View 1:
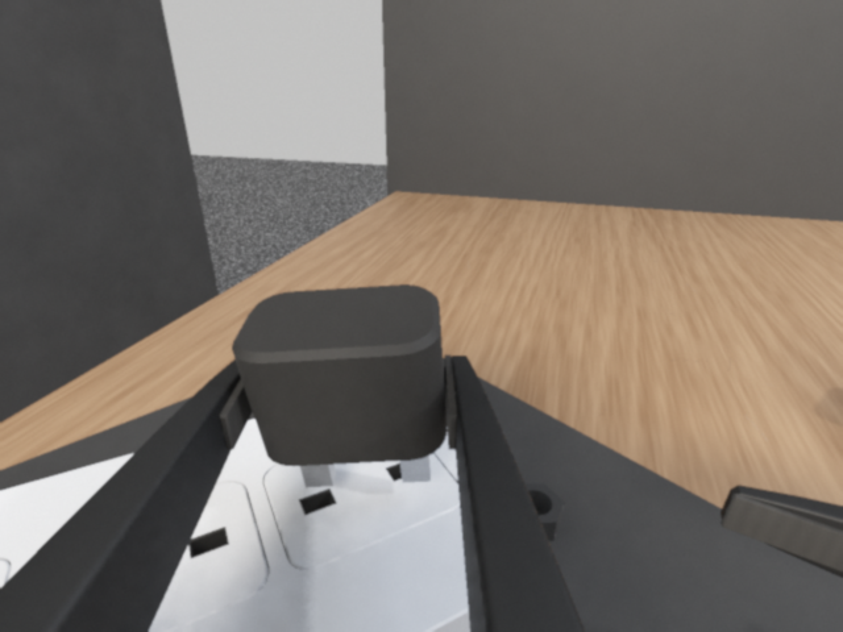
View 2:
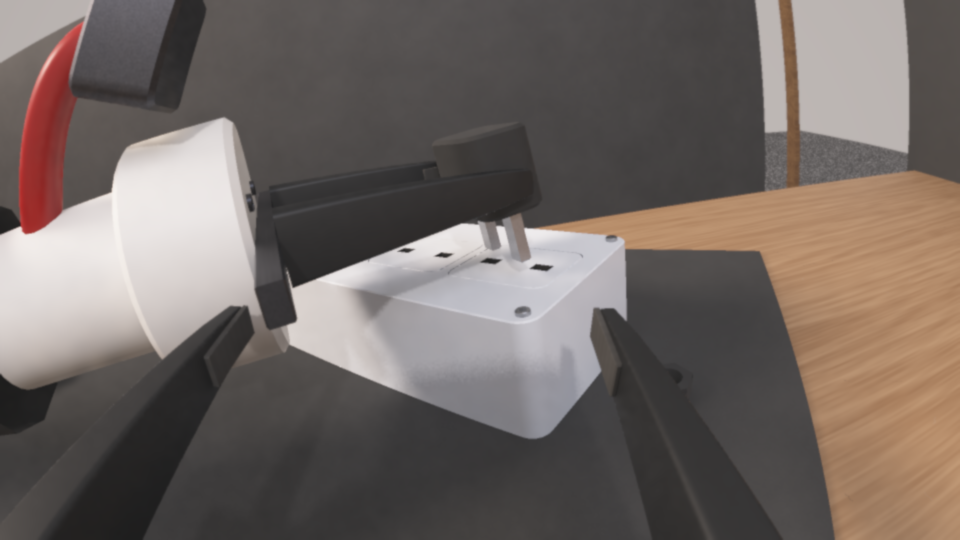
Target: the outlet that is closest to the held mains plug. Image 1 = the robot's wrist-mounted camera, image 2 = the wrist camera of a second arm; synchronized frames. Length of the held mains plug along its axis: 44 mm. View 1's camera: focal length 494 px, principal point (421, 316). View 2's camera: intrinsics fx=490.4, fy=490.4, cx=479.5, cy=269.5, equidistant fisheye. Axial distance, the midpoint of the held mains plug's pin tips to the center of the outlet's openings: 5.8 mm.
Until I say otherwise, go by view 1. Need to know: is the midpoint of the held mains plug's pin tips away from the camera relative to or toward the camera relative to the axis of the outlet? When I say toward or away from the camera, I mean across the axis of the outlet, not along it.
toward
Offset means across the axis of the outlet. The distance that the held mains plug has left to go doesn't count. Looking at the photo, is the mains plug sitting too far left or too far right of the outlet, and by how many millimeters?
Too far right, 1.7 mm
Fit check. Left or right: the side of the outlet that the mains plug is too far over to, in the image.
Right
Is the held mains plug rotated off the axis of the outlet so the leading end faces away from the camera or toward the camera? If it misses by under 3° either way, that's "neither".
away
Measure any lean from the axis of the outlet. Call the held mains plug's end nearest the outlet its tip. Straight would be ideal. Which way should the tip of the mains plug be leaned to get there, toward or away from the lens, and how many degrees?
Toward the lens, 5.1°
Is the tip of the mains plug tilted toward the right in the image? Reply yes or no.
yes
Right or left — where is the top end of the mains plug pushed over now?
It is pushed over to the left.
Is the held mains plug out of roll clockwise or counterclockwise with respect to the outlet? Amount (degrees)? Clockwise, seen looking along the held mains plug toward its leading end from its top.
clockwise, 27.9°
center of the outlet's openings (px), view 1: (362, 484)
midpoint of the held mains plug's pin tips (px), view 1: (369, 478)
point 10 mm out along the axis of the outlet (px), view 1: (359, 452)
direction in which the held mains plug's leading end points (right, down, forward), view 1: [0.07, 0.85, 0.52]
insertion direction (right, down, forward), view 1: [0.00, 0.90, 0.44]
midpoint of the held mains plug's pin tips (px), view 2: (507, 253)
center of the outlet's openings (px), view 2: (515, 264)
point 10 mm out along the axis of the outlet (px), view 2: (512, 238)
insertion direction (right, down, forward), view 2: [0.14, 0.92, 0.36]
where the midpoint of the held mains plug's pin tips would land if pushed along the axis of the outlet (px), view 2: (509, 268)
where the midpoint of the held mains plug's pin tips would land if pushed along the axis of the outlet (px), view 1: (370, 497)
